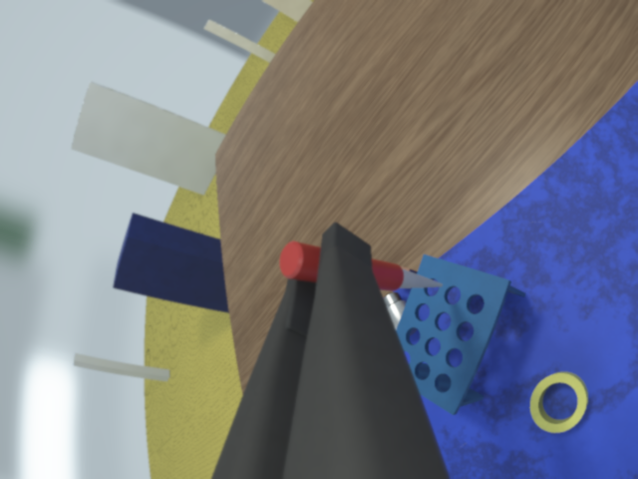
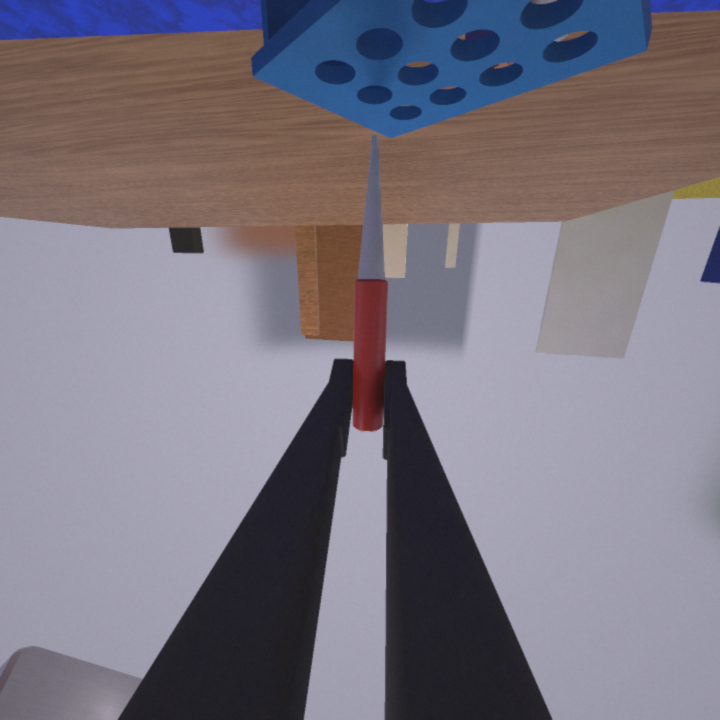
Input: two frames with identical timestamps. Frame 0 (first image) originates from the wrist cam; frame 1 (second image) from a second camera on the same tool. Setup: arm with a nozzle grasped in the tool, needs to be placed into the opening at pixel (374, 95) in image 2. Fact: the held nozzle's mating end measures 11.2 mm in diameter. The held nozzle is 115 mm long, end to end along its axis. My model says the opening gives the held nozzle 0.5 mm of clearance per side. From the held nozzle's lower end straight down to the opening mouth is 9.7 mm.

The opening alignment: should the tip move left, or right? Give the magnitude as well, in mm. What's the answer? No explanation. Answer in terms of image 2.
0.5 mm left
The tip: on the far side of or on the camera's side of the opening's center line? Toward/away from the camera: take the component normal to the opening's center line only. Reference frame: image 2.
far side
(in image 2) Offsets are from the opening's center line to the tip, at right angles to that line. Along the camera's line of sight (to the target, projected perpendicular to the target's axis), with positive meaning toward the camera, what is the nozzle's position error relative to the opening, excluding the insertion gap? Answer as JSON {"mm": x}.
{"mm": -6.2}
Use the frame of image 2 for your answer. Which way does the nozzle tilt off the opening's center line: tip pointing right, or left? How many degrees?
0 degrees
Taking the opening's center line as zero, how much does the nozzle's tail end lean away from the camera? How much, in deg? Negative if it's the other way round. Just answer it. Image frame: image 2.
-6
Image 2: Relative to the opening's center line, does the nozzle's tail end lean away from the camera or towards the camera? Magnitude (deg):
6 degrees towards
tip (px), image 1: [440, 285]
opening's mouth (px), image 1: [452, 295]
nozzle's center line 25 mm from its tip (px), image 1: [420, 281]
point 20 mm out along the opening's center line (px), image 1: [436, 290]
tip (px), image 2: [375, 136]
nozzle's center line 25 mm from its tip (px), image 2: [373, 209]
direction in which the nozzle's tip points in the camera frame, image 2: [0.02, -0.98, -0.21]
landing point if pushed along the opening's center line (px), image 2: [375, 104]
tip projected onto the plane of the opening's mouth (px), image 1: [448, 287]
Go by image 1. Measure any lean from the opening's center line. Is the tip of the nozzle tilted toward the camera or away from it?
away
